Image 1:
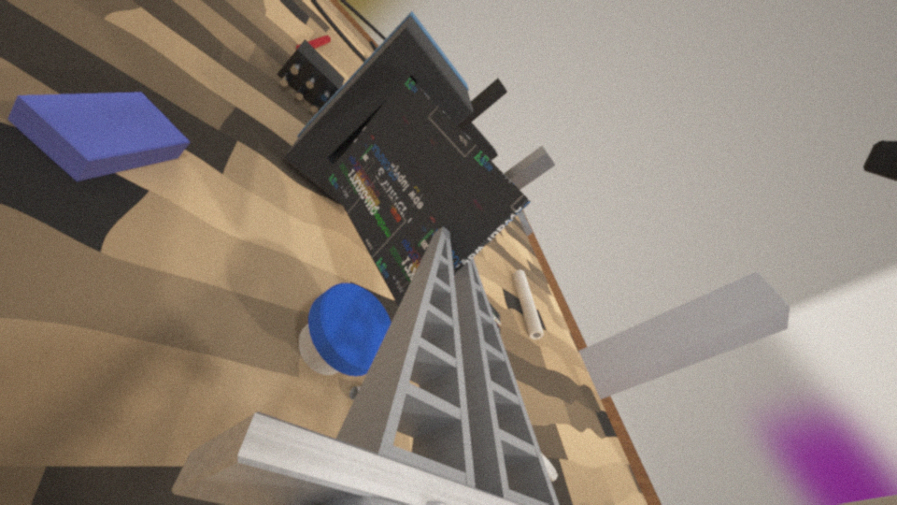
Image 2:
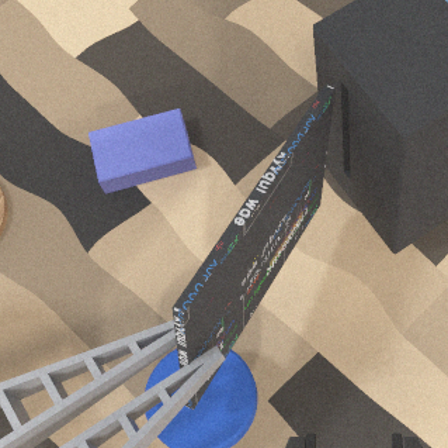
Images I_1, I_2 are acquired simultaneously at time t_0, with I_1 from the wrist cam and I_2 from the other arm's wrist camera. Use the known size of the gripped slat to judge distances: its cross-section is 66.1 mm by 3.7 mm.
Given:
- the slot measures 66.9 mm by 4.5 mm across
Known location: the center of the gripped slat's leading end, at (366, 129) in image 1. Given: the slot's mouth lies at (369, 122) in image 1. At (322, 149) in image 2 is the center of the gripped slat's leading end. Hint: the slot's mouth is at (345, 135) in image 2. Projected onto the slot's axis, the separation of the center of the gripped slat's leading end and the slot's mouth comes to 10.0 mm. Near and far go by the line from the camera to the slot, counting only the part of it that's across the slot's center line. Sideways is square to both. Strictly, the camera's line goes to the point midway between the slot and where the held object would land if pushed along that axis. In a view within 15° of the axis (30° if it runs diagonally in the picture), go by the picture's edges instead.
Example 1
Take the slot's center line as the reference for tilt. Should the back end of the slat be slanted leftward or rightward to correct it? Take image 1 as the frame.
It should be slanted leftward.

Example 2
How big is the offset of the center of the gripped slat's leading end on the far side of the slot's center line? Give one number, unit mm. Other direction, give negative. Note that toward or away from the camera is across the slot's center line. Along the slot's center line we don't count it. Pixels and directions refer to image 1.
0

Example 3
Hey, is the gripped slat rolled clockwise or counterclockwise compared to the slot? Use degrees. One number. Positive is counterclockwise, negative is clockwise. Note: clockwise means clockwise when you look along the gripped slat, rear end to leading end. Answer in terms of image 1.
2

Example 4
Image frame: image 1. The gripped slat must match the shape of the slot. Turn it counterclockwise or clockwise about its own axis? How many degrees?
Clockwise, 2 deg
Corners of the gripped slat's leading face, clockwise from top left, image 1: (406, 74), (411, 79), (331, 178), (326, 176)
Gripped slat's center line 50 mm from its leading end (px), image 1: (411, 190)
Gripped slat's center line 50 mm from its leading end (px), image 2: (255, 253)
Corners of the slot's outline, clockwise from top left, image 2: (340, 80), (348, 90), (350, 180), (343, 172)
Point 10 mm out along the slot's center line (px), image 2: (323, 149)
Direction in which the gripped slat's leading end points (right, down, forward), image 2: [0.42, -0.71, 0.56]
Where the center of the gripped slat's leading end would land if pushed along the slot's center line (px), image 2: (345, 134)
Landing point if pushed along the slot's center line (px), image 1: (369, 122)
